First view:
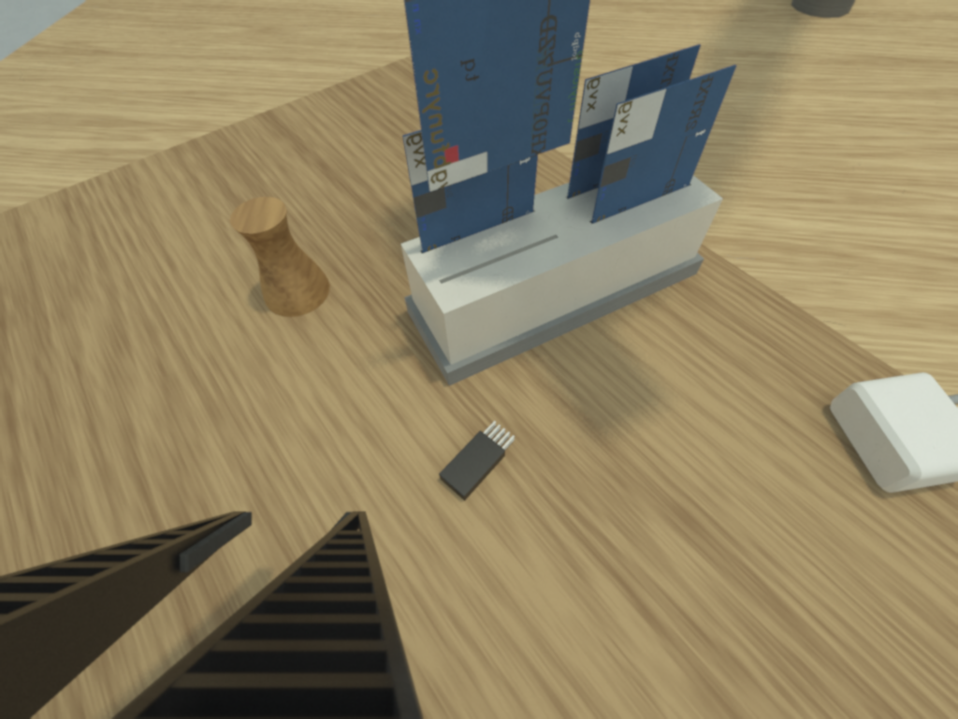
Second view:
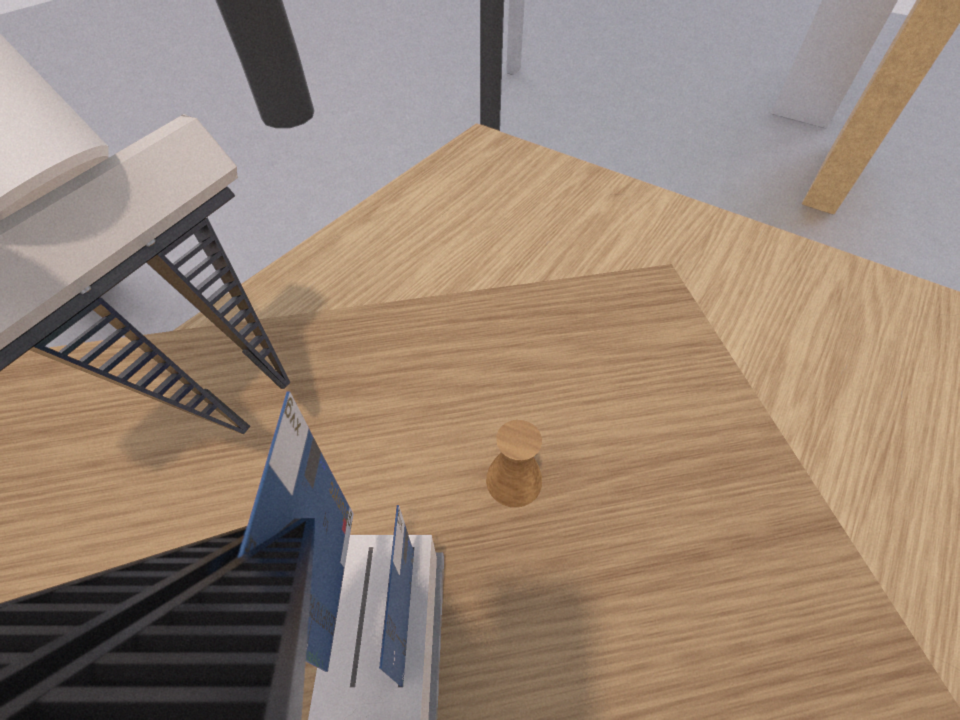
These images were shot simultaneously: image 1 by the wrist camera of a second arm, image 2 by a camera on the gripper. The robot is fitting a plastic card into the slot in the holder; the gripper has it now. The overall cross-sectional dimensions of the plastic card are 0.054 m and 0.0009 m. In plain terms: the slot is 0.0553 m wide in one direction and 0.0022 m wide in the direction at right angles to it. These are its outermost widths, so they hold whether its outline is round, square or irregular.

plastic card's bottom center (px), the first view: [502, 166]
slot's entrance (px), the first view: [500, 258]
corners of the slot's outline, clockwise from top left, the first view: [439, 280], [555, 234], [558, 237], [441, 283]
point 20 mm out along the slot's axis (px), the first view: [501, 219]
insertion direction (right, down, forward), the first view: [0.03, 0.55, 0.83]
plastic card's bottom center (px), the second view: [340, 585]
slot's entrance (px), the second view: [362, 611]
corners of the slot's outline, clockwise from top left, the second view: [368, 547], [373, 547], [355, 687], [349, 687]
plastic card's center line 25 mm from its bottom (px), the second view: [324, 565]
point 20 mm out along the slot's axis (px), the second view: [353, 600]
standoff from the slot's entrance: 42.6 mm
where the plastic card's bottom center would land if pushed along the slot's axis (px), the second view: [362, 611]
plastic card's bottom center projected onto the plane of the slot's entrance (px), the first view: [500, 258]
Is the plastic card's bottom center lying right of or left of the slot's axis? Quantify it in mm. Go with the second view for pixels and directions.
0.0 mm
